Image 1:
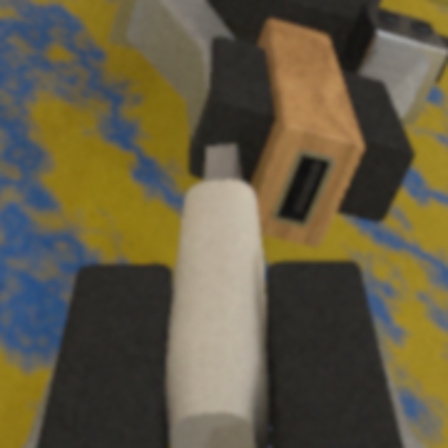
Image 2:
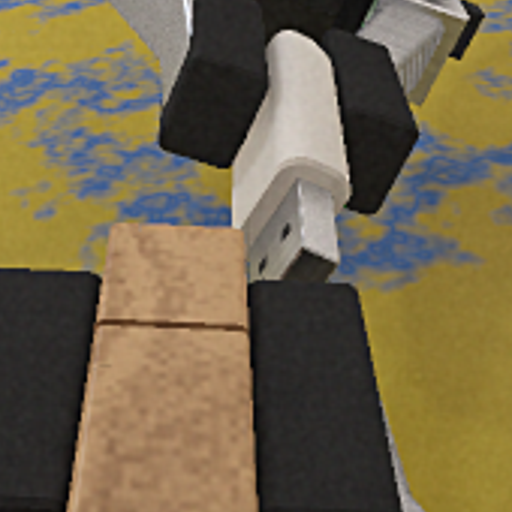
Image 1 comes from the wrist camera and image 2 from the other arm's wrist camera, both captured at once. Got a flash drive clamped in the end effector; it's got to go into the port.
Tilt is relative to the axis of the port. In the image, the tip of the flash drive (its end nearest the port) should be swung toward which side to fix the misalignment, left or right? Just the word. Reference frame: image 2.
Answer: right
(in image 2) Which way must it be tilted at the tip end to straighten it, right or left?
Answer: right
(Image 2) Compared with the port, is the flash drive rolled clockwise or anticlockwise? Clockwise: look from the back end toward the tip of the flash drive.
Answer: Anticlockwise
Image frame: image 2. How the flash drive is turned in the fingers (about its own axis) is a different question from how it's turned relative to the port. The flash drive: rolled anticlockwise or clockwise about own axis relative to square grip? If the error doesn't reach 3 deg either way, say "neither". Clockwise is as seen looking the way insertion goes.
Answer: Anticlockwise
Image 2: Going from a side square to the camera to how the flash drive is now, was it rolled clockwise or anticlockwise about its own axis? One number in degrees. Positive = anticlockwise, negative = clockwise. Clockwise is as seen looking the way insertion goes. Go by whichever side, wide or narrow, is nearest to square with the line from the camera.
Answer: +32
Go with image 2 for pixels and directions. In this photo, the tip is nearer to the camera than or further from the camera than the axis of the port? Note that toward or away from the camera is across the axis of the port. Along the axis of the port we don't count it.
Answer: Further
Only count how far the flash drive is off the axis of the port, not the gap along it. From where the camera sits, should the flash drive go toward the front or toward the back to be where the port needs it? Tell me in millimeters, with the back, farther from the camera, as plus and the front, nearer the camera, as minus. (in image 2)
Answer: -1 mm
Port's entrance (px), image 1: [303, 189]
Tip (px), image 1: [226, 179]
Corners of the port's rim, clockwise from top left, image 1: [301, 153], [331, 161], [304, 223], [275, 216]
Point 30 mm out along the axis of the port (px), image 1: [330, 341]
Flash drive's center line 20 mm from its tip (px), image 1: [223, 270]
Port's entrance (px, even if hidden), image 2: [173, 304]
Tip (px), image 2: [293, 294]
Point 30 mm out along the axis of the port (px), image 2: [182, 138]
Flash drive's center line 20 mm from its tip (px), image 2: [287, 178]
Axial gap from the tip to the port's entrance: 2 mm
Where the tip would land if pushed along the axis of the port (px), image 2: [295, 309]
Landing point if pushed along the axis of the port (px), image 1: [226, 170]
